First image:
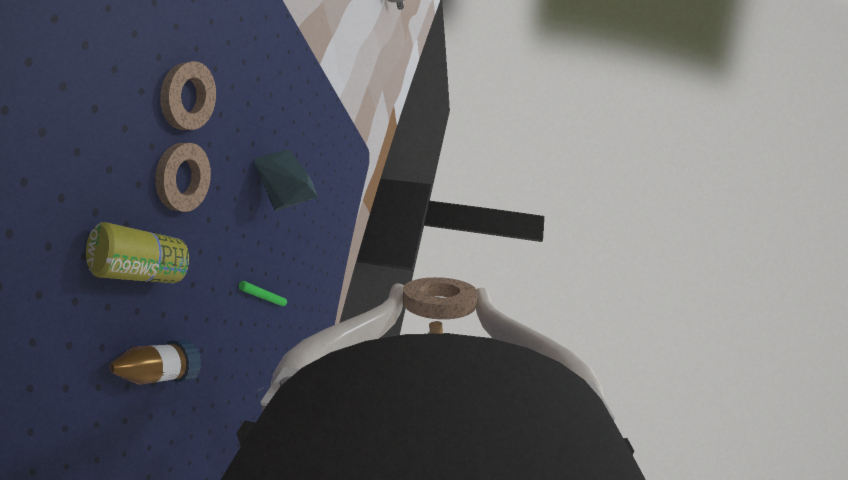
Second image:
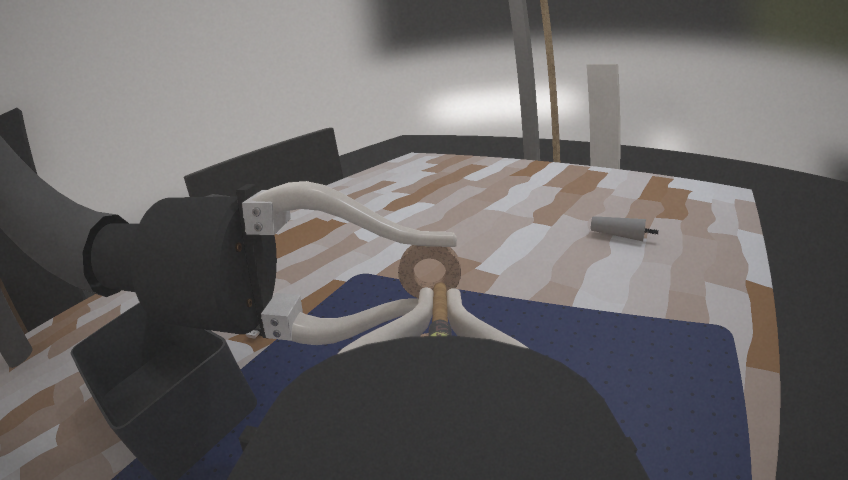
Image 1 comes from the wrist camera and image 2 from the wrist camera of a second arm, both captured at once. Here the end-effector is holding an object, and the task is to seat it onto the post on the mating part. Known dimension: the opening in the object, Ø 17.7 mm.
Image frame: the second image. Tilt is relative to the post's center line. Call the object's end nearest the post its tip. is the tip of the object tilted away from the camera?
yes
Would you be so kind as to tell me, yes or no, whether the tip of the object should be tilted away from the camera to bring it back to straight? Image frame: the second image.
No
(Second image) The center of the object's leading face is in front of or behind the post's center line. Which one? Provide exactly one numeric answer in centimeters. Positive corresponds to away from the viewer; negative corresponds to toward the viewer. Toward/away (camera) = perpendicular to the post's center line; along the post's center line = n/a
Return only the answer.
-0.31
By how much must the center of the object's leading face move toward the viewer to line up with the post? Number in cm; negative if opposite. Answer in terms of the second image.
-0.31
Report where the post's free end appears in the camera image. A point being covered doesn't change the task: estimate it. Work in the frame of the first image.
[435, 324]
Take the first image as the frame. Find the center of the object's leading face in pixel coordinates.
[439, 303]
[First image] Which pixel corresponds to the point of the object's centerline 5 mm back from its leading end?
[440, 293]
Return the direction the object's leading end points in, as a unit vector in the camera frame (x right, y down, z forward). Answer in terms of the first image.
[-0.04, 0.97, 0.24]
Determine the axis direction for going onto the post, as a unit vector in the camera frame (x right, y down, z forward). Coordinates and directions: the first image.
[0.11, 0.97, 0.22]
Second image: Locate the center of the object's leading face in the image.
[429, 273]
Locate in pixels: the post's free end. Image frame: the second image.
[439, 288]
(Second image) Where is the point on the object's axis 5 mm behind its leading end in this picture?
[429, 269]
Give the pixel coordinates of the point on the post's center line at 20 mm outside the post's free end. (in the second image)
[439, 275]
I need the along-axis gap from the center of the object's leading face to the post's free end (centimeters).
1.26 cm
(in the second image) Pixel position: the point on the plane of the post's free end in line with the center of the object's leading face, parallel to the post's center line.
[428, 281]
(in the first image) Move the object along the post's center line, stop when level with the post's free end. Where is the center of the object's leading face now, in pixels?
[442, 328]
